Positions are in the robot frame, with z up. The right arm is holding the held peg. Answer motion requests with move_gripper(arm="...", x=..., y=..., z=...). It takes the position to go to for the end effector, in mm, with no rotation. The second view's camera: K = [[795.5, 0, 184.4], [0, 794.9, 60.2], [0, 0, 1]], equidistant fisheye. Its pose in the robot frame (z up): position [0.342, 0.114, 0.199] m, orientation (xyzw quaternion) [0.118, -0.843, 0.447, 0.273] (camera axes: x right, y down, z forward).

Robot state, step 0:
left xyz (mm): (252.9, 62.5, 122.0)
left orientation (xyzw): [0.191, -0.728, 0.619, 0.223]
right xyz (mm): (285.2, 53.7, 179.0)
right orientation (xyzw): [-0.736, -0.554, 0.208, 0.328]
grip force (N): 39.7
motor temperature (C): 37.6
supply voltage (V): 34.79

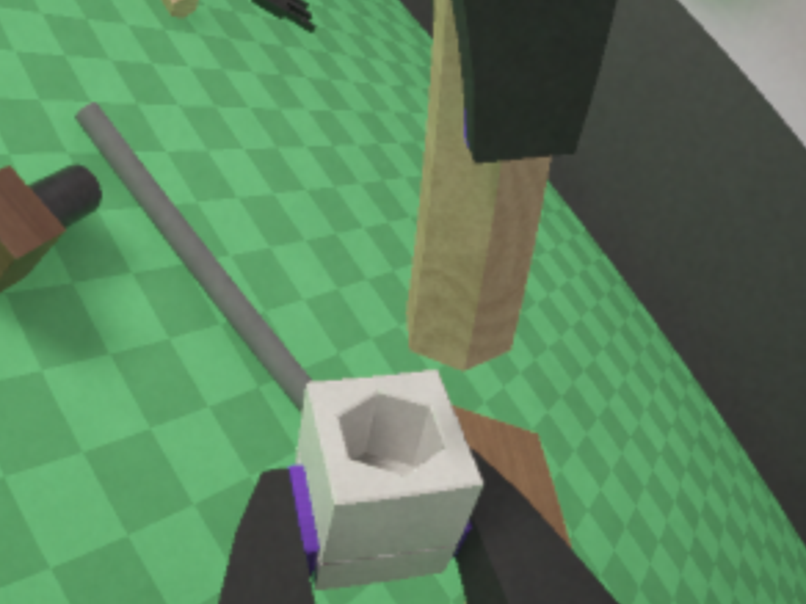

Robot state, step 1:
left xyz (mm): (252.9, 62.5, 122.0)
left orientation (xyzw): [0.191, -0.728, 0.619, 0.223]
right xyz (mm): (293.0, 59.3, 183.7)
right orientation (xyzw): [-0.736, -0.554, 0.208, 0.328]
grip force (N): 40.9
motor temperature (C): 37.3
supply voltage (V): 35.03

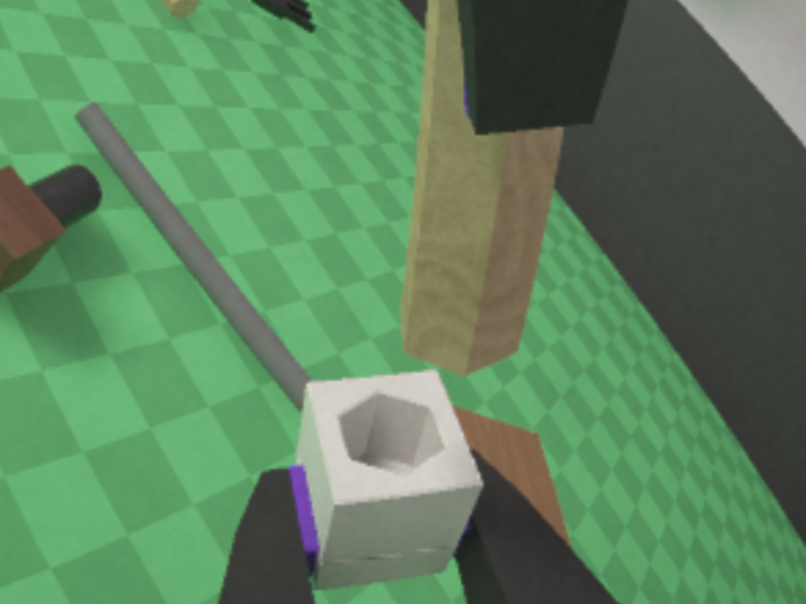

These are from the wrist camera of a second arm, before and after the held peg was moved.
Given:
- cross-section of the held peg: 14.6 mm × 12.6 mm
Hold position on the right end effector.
move_gripper(arm="right", x=293.0, y=59.3, z=183.7)
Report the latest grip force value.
40.9 N
